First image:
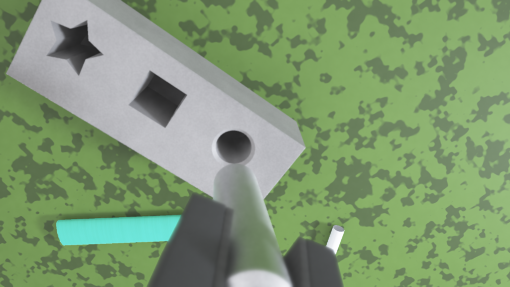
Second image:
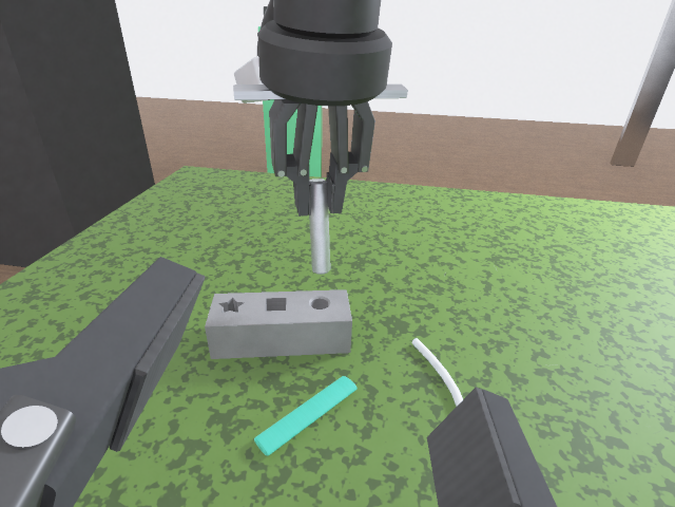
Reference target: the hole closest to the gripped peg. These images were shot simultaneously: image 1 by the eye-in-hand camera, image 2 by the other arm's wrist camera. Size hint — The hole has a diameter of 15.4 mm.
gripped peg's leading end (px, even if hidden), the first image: (235, 183)
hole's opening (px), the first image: (233, 148)
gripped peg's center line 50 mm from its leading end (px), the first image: (244, 249)
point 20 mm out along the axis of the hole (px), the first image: (231, 168)
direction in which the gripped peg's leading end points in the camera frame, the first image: [-0.09, -0.20, 0.97]
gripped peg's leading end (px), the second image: (321, 271)
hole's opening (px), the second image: (319, 302)
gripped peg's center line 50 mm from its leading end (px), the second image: (318, 211)
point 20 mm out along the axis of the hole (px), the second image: (319, 283)
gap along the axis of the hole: 31.1 mm
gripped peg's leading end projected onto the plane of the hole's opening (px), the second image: (321, 302)
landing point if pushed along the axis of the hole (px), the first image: (237, 149)

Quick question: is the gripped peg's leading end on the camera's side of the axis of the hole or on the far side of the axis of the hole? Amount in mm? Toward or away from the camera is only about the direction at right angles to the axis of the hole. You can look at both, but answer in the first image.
far side, 0.1 mm

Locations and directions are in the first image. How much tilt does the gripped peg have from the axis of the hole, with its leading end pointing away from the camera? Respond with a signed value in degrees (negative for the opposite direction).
10

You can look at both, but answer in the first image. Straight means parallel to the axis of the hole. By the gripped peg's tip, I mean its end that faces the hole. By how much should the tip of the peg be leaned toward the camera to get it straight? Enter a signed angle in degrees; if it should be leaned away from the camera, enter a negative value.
10°

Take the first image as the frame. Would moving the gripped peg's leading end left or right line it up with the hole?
left

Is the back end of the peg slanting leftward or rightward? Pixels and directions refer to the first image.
It slants rightward.

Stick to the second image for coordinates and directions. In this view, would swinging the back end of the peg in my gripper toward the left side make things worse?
Yes
